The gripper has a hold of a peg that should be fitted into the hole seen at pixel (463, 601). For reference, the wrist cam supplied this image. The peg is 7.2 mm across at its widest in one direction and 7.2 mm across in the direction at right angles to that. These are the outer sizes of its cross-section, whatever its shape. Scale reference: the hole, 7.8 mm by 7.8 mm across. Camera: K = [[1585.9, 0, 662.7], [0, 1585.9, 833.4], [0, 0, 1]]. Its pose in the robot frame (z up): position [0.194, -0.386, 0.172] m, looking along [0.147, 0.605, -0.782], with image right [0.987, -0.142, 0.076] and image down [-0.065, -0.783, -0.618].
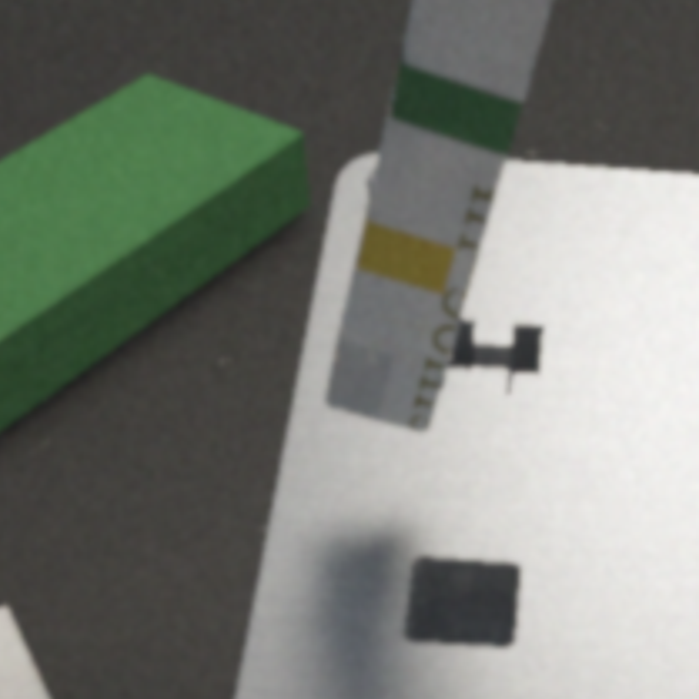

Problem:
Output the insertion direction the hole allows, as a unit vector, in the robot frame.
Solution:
[0.02, 0.13, -0.99]
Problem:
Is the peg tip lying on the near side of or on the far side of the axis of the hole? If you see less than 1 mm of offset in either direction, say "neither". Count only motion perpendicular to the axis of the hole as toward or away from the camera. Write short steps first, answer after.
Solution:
Tip at (379, 396), hole at (463, 601)
Gap along the axis ≈ 8.1 mm
Pushed straight in, it lands at (388, 477)
Its miss has a component of 127.7 px to the far side
Scale that way ≈ 10.71 px/mm
Offset = 127.7 / 10.71 = 11.9 mm
Answer: Far side
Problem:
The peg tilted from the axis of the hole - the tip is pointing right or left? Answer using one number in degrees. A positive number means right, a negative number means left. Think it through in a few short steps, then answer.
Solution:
Tip at (379, 396)
20 mm back along its center line: (450, 119)
If it were straight, that would be at (351, 140)
The difference has a component of 100.3 px right
At about 17.01 px/mm, that's 100.3 / 17.01 = 5.9 mm
Its rear end leans asin(5.9 / 20) = 17° that way, so its tip points left
Answer: -17
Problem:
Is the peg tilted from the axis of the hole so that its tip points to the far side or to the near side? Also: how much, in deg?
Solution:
Near side, 10°
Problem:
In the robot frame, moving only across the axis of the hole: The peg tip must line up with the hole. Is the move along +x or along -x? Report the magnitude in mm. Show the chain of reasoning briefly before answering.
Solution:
Move right ≈ 4.6 mm, along [1.00, 0.00, 0.02]
Move to the far side ≈ -11.9 mm, along [-0.01, 0.99, 0.13]
x: 4.6 × 1.0 + -11.9 × -0.01 = 4.7 mm
Answer: +x, 4.7 mm
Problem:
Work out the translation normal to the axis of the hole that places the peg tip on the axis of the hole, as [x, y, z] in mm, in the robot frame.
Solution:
[4.7, -11.8, -1.5]
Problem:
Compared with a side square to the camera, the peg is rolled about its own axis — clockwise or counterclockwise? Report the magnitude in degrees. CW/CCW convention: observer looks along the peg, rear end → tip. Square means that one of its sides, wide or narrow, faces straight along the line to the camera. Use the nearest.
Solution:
Counterclockwise, 3°
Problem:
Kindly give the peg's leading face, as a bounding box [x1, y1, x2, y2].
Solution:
[330, 359, 425, 433]
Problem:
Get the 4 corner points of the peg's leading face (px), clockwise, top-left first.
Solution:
(339, 359), (425, 384), (420, 433), (330, 408)
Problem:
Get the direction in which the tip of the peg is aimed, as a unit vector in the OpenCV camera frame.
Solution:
[-0.34, 0.65, 0.68]
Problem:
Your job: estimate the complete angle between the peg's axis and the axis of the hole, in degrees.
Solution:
20°
